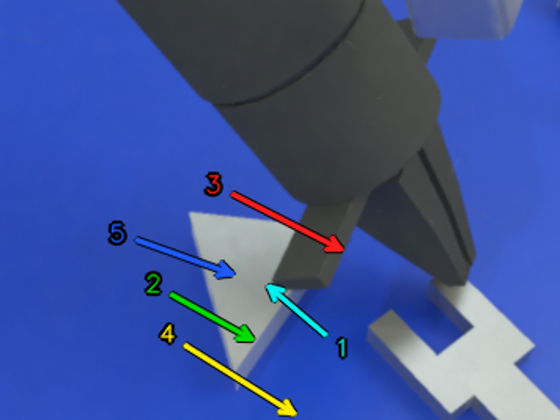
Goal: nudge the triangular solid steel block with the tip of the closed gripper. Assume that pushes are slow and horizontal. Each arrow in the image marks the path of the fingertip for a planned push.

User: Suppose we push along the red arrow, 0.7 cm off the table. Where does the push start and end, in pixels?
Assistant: From [233, 194] to [340, 249]

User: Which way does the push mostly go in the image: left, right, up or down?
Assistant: right

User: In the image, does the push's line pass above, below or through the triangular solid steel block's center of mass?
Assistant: Above it

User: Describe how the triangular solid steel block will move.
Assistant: It slides, and turns clockwise by about 15° (seen from above).
